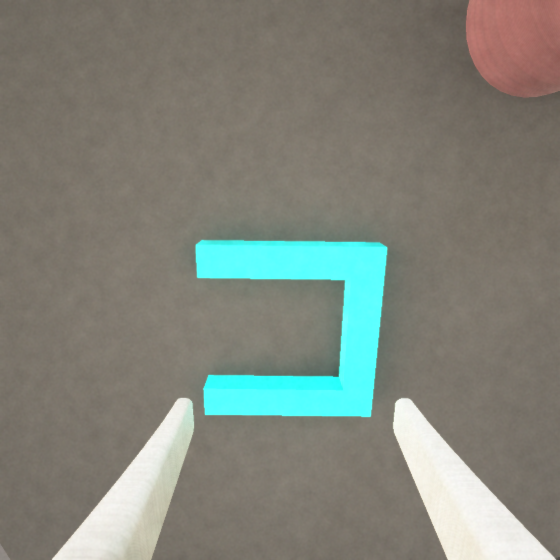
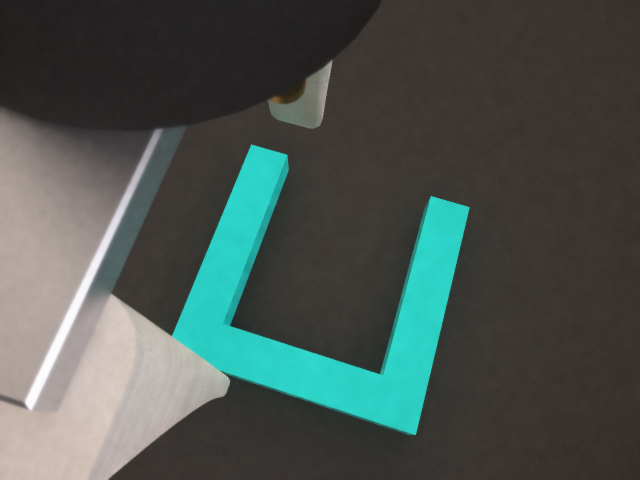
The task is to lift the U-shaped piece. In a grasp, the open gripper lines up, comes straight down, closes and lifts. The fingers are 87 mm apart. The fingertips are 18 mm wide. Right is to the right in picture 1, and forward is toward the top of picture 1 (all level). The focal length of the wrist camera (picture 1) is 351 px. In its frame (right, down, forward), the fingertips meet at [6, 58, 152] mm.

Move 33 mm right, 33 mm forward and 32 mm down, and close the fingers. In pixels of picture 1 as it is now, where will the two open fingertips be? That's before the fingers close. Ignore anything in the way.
[271, 315] and [448, 316]

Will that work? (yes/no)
yes
